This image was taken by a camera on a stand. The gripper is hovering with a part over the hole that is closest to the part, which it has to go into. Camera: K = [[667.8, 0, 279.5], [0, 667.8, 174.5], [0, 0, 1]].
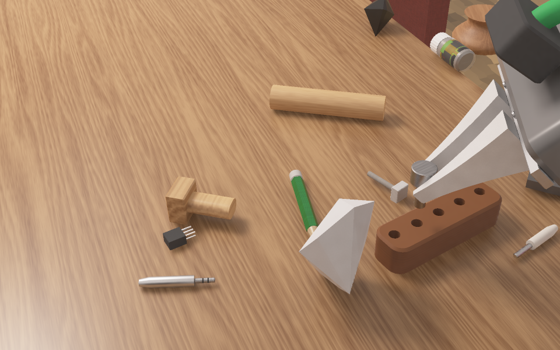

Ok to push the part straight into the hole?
Yes. It's lined up and straight, so guide it straight in.
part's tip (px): (419, 205)
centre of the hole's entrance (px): (416, 223)
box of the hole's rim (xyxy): [411, 219, 422, 227]
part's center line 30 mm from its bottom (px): (424, 170)
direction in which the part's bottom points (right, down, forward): [0.02, 0.80, 0.60]
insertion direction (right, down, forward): [0.02, 0.79, 0.62]
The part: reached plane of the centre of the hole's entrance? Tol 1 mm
no
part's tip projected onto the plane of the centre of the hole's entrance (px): (416, 223)
